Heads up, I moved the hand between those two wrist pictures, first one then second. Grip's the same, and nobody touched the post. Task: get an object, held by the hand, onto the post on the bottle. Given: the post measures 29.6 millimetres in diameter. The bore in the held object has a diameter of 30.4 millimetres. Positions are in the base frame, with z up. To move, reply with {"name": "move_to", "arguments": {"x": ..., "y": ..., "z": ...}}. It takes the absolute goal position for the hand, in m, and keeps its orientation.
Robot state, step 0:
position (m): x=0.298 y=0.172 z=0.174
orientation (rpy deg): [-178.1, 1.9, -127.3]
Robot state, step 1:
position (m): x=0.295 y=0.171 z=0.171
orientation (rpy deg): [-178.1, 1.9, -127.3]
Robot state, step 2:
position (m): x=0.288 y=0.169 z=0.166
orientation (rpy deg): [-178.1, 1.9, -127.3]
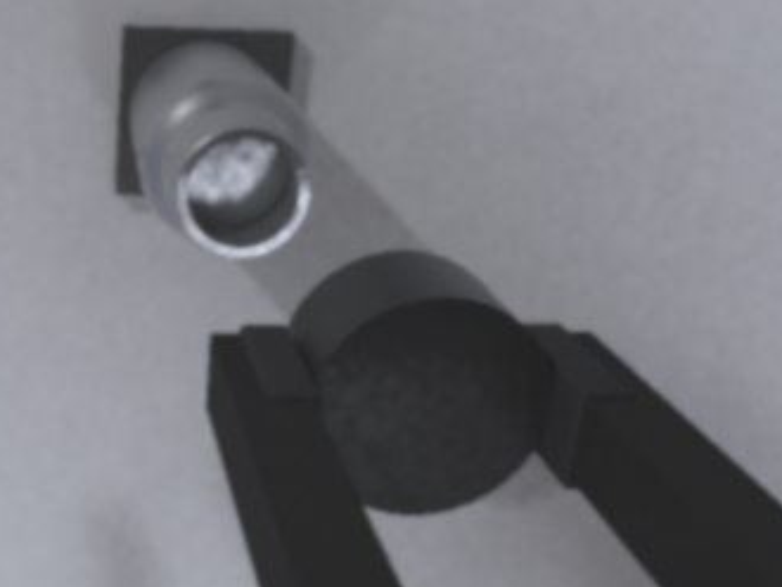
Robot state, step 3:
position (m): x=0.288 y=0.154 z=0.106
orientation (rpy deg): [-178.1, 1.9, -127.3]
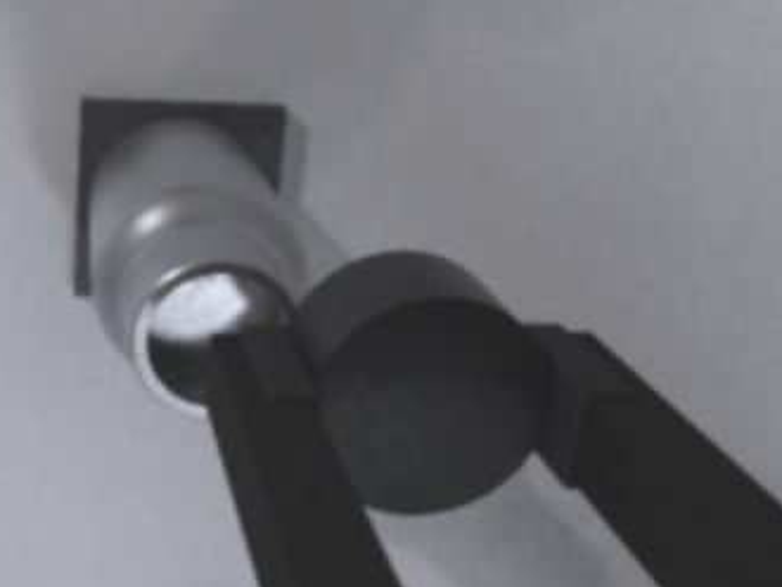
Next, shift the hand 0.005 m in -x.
{"name": "move_to", "arguments": {"x": 0.283, "y": 0.154, "z": 0.106}}
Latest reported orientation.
[-178.1, 1.9, -127.3]
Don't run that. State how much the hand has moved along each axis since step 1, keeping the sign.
x=-0.007 y=-0.017 z=-0.065
